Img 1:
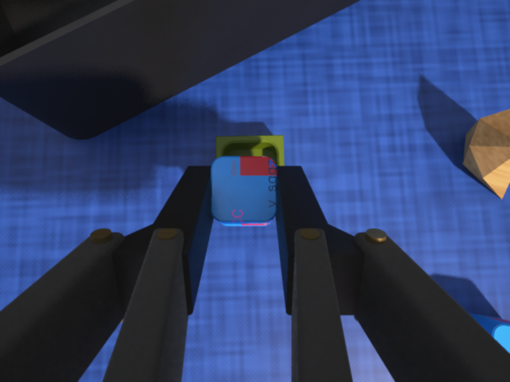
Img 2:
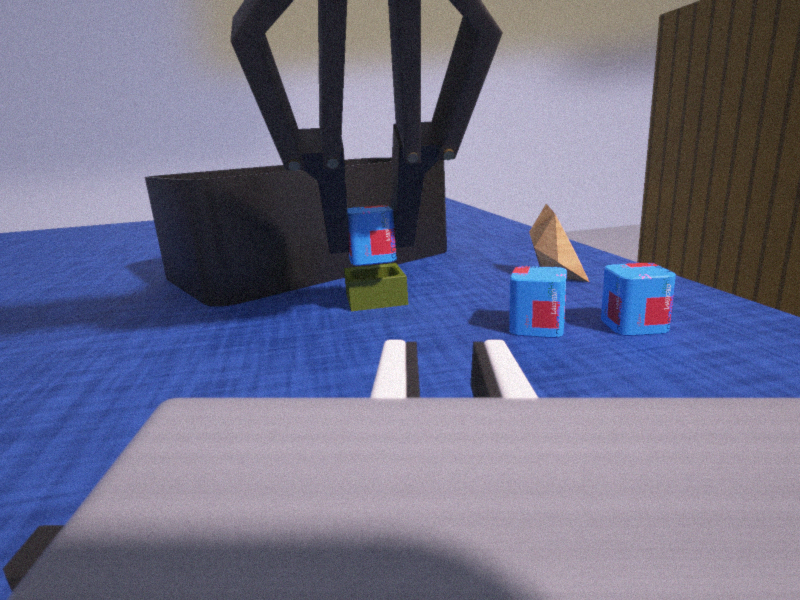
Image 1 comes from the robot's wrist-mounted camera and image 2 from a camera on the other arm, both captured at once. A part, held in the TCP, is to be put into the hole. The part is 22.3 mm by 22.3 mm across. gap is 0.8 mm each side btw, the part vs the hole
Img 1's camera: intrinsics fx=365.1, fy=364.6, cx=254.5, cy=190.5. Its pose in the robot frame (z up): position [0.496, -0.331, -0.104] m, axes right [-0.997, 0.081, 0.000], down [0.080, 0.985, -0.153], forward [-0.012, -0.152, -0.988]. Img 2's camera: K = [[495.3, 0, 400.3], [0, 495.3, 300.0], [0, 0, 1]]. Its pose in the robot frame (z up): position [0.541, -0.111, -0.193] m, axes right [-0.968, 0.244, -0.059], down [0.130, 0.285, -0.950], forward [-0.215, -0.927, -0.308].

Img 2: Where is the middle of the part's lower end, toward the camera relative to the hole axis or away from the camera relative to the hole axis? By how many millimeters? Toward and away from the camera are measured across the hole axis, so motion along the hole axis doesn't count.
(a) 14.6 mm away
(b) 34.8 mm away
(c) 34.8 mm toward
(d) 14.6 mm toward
d

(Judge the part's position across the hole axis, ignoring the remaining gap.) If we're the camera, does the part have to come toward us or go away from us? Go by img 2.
away from us

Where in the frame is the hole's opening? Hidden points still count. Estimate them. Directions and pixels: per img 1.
(250, 168)

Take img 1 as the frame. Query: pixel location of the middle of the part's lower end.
(245, 198)

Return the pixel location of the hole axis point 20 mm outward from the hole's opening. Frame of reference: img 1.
(249, 157)

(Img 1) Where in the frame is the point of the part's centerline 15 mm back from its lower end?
(244, 192)

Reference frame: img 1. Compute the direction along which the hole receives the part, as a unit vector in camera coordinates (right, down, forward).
[0.00, 0.15, 0.99]

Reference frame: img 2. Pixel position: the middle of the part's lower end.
(372, 259)

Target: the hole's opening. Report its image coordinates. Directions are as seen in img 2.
(373, 271)

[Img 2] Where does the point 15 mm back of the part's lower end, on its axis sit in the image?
(370, 229)

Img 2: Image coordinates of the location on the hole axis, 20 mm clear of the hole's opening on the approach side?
(370, 234)

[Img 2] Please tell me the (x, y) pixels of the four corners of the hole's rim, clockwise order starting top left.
(349, 268), (392, 264), (399, 274), (353, 279)

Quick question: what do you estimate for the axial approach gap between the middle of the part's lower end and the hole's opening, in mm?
10.3

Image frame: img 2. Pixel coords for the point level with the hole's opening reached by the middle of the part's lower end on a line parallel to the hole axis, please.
(373, 278)

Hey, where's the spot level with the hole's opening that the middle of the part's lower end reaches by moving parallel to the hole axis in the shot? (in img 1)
(246, 201)

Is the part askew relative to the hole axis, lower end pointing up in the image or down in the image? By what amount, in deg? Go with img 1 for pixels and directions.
0 deg
